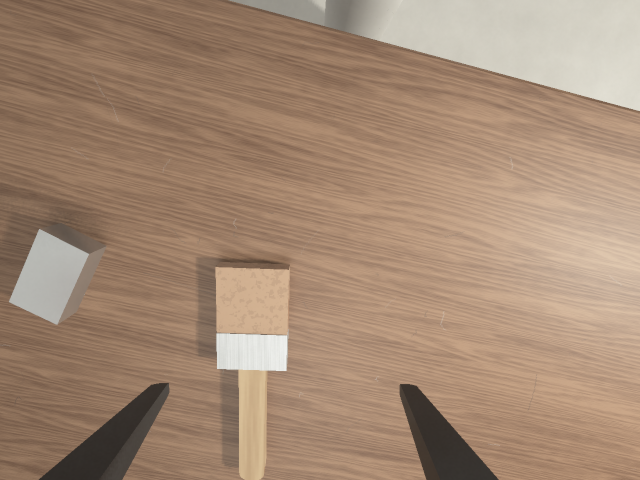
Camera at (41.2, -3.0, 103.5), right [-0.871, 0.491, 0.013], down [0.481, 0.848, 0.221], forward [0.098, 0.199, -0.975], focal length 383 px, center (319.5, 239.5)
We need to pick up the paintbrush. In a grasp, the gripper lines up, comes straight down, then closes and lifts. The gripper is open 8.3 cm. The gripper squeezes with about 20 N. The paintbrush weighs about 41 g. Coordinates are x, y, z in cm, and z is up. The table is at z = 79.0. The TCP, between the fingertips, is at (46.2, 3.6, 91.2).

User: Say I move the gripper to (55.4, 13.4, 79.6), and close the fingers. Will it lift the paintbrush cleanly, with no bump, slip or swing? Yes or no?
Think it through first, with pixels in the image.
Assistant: Open fingertips: (199, 451) and (313, 451)
Their height above the table: 0.6 cm
Way in: clear.
The fingers overlap it by 0.6 cm from their tips.
Width at the pads: 1.7 cm
Once gripped, the pads press on it head-on.
Weight: about 41 g
Center of mass: (253, 357), 7.6 cm horizontally from the middle of where it's gripped
The pads can hold that.
Answer: Yes
